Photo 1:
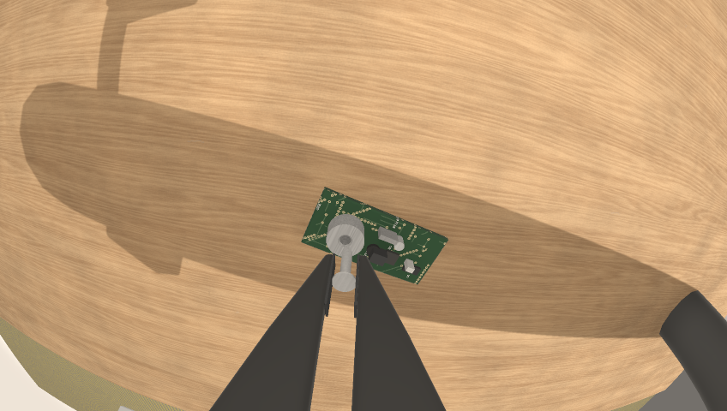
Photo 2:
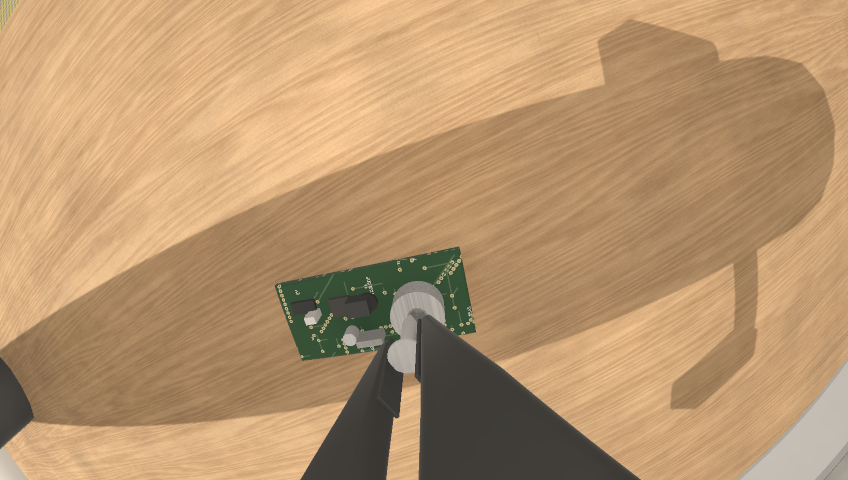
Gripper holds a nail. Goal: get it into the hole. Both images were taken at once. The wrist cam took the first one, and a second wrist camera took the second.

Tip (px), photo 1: (348, 244)
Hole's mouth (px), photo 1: (345, 241)
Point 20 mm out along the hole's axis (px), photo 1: (343, 264)
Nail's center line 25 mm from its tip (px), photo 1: (344, 276)
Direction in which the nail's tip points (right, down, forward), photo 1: [0.02, -0.45, 0.89]
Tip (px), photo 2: (410, 315)
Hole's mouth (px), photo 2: (417, 317)
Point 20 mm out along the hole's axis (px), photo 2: (415, 345)
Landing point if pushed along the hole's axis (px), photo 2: (410, 315)
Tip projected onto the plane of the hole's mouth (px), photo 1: (348, 244)

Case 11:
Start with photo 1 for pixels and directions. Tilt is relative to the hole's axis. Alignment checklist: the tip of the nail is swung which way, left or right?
right

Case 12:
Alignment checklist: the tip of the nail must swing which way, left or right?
left

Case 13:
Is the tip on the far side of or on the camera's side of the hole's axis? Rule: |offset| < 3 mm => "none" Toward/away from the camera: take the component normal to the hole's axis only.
none

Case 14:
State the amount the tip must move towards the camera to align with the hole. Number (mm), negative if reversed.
1.9

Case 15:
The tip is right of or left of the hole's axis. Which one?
Right

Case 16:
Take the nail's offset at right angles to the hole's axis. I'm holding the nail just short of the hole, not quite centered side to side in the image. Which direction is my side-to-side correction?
Leftward.

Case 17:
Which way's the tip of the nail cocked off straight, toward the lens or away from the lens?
Toward

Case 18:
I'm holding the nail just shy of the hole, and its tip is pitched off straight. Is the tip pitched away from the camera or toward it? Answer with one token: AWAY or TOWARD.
TOWARD

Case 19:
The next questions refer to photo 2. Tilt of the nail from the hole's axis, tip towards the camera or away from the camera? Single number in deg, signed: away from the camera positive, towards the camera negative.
2
